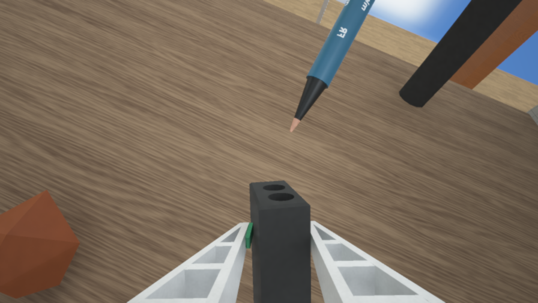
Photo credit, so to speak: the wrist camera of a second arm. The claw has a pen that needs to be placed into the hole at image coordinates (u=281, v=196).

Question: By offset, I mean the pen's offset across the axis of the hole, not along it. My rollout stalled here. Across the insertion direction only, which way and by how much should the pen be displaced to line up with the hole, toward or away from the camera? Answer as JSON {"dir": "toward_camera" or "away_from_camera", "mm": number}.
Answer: {"dir": "toward_camera", "mm": 6.4}
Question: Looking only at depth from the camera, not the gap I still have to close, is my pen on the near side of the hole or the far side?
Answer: It's on the far side.
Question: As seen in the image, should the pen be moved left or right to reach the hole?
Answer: Left
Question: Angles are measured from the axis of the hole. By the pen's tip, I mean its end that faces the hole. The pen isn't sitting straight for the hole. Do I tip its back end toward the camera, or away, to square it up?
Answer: Toward
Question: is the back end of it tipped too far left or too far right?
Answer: right
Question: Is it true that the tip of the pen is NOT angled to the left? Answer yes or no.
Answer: no
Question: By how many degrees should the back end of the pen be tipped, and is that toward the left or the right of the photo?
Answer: 29°, toward the left.
